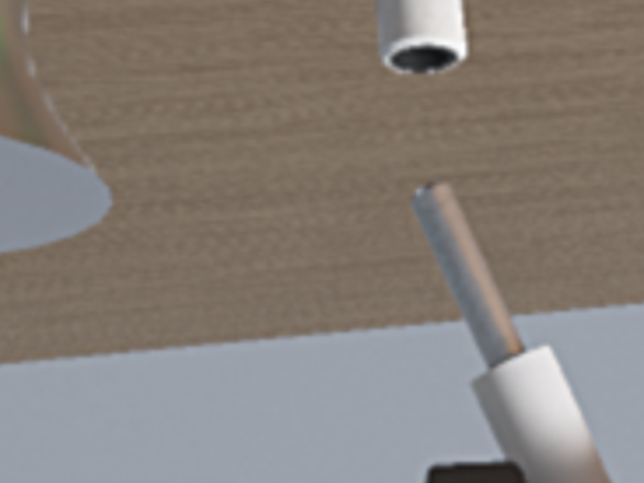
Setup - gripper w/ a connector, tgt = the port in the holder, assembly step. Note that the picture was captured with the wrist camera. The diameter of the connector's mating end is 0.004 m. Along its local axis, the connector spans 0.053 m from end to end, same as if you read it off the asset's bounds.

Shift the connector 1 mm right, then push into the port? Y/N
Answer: No. Tilt the connector's back end 18 degrees left and 4 degrees to the near side, pivoting on its tip. Then make that move, and guide it straight in.
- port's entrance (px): [423, 58]
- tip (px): [427, 188]
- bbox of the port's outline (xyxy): [398, 48, 448, 68]
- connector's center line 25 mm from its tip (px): [541, 433]
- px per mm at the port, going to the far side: 4.4

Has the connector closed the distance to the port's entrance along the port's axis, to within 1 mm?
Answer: no
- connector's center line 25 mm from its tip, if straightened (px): [457, 454]
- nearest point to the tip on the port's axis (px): [438, 186]
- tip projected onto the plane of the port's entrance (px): [412, 61]
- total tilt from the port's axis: 19 degrees
